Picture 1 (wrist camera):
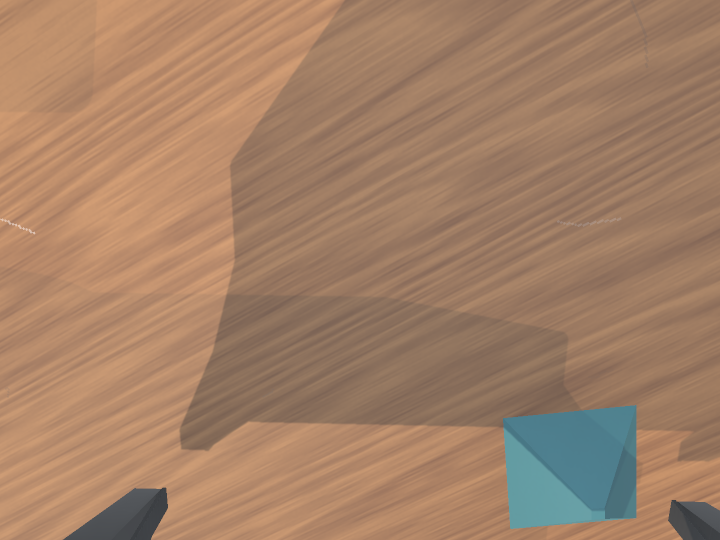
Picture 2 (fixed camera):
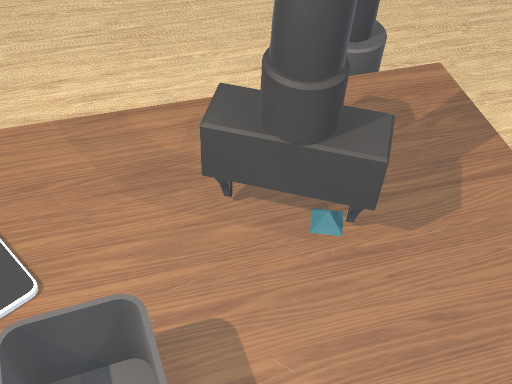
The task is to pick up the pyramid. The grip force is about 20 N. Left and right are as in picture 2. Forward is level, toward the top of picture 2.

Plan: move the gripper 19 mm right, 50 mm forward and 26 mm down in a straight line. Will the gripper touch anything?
Yes
